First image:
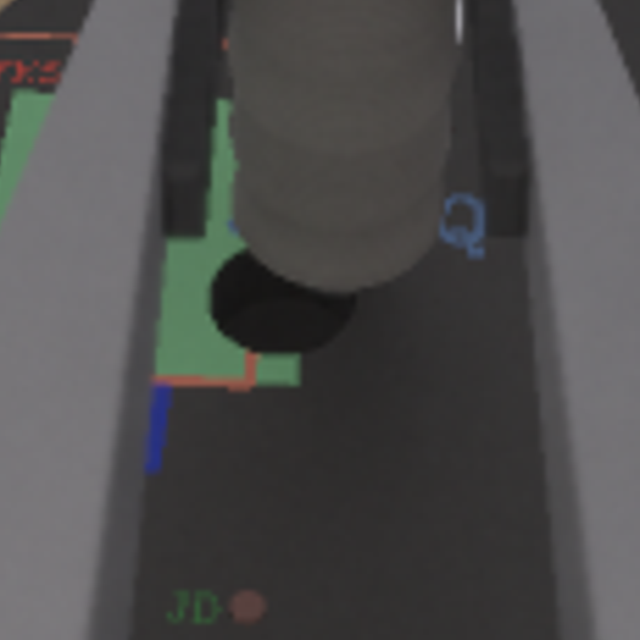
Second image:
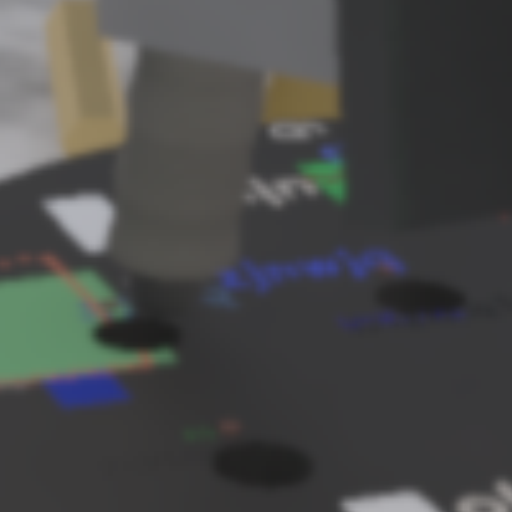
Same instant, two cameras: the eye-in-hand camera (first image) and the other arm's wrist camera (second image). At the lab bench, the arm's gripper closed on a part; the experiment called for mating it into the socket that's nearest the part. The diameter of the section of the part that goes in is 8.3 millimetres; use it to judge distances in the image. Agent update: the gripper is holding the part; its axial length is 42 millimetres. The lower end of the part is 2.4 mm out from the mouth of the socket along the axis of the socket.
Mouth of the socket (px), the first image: (281,297)
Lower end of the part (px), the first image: (336,251)
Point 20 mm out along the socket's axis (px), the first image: (273,83)
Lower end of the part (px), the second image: (162,301)
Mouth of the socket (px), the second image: (137,334)
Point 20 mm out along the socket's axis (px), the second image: (149,146)
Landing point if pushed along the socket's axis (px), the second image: (160,323)
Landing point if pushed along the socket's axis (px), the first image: (336,275)
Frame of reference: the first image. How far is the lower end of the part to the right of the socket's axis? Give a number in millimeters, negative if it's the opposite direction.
3.5
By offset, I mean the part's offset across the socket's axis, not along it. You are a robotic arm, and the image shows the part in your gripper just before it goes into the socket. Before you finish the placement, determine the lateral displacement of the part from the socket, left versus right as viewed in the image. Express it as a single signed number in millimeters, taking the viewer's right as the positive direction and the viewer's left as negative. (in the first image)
+3.5 mm
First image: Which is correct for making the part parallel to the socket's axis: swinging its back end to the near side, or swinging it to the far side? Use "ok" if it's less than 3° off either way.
Far side
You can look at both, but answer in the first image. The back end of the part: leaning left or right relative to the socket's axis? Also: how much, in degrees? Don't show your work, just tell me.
1° right
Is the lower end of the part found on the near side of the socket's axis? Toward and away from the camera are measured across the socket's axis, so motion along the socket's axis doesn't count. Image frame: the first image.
No
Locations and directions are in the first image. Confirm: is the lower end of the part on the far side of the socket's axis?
Yes
